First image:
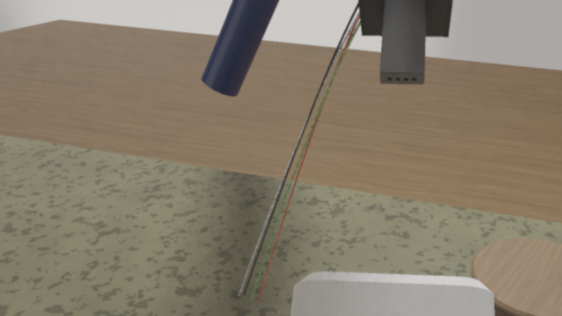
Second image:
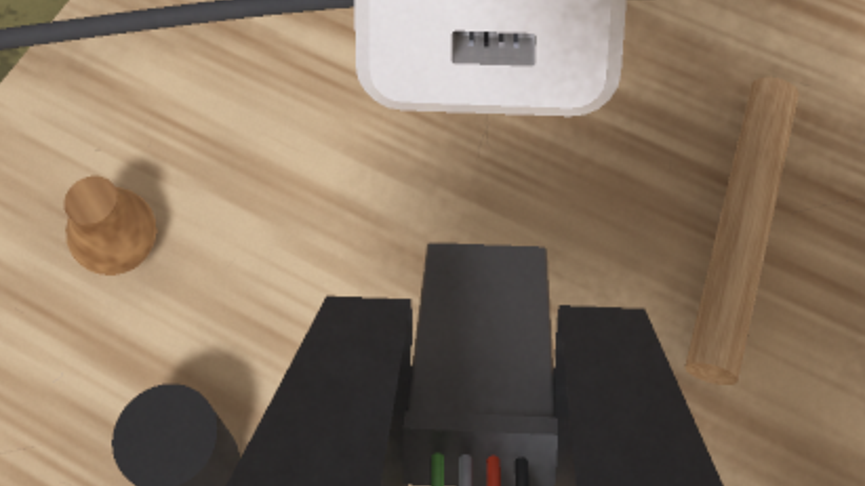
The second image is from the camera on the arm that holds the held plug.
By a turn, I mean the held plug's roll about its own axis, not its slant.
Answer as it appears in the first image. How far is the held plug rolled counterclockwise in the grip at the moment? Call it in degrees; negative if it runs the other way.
0
